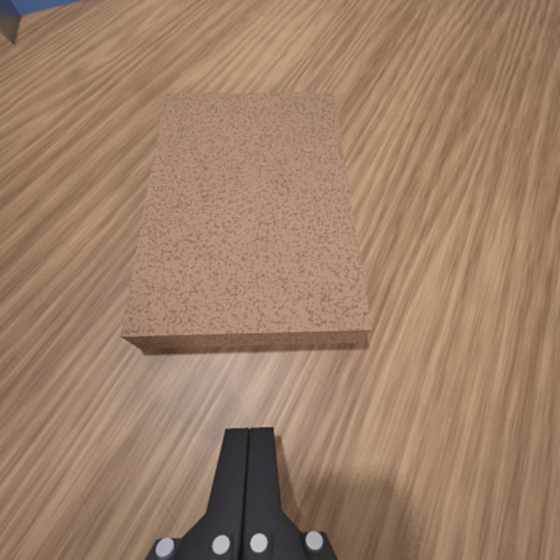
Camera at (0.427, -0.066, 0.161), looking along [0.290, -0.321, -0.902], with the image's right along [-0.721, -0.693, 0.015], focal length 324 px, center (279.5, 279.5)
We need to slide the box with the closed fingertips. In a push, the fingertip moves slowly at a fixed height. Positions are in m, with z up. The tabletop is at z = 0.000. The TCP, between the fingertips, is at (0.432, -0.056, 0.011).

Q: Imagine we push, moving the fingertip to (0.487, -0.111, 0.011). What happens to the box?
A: It slides along with almost no turn.

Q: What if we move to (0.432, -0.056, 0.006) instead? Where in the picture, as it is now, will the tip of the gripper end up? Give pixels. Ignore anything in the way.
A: (251, 444)

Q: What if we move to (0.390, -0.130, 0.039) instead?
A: (467, 374)

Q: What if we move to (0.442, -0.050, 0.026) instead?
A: (216, 439)

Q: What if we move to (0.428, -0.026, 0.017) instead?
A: (196, 522)

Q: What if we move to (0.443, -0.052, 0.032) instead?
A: (216, 431)

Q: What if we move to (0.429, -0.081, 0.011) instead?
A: (296, 403)

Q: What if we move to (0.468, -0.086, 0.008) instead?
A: (242, 336)
